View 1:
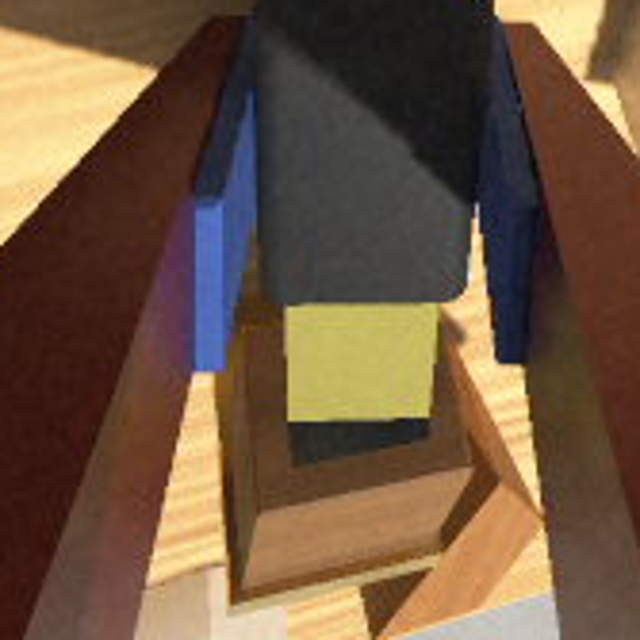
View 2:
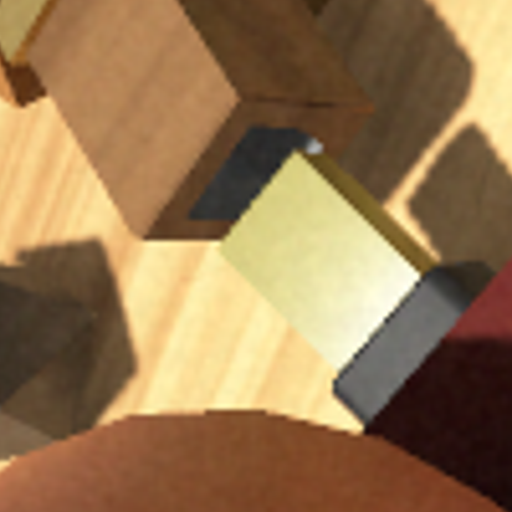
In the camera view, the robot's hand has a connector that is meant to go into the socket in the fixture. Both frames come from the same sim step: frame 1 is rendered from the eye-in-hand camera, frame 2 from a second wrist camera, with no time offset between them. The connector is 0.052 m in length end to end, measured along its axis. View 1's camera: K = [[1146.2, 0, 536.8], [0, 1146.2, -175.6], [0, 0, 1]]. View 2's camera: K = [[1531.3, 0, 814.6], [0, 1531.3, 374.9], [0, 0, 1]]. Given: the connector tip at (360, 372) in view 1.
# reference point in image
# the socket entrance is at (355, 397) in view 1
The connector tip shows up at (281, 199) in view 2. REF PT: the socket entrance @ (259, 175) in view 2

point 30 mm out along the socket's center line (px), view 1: (401, 256)
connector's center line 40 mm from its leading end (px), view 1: (373, 48)
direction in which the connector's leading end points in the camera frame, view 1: [-0.10, 0.86, 0.50]
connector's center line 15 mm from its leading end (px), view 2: (388, 305)
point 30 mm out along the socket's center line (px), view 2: (412, 416)
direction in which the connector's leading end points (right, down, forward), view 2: [-0.72, -0.70, 0.05]
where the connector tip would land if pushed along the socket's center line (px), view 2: (267, 178)
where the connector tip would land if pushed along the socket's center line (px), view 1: (357, 383)

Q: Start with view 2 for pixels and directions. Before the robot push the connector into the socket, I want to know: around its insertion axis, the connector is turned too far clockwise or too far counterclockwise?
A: Too far clockwise

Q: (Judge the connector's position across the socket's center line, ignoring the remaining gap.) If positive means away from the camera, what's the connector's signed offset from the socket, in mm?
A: +1 mm

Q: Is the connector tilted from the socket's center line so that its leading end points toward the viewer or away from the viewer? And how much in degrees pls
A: toward, 10°

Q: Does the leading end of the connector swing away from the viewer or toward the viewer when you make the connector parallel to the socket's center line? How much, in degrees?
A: away, 10°

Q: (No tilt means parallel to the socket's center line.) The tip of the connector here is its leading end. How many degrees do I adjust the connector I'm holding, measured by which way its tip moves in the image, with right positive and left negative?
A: 12°

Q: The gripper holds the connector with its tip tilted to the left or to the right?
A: The tip is tilted to the left.
